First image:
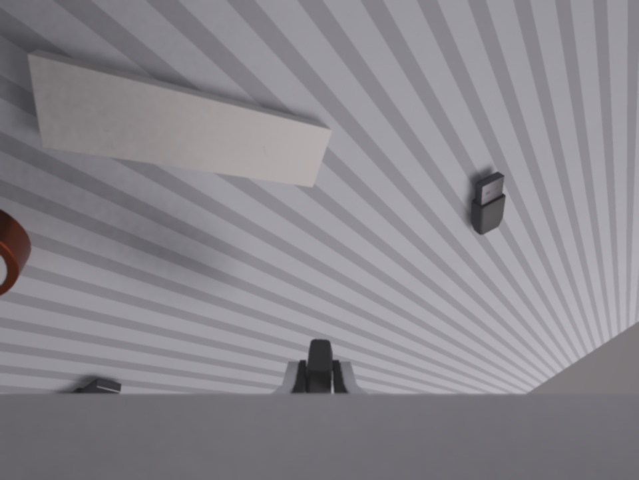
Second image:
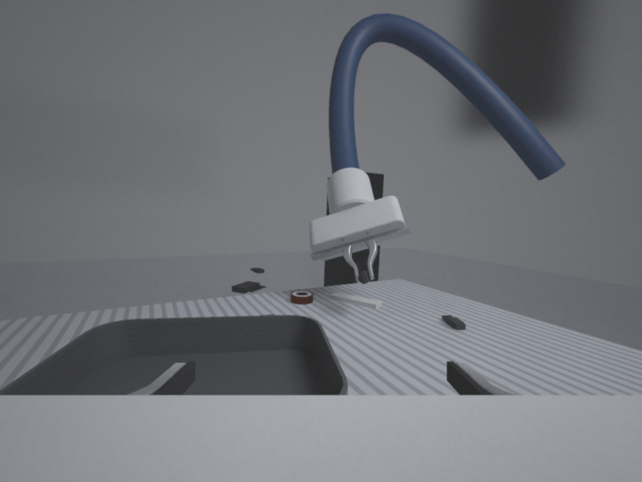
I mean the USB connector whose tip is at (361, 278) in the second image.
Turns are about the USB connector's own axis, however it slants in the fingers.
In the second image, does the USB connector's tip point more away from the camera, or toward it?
toward
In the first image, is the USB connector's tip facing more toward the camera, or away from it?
away
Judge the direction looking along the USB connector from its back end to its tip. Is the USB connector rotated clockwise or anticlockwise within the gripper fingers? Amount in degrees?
clockwise, 4.1°
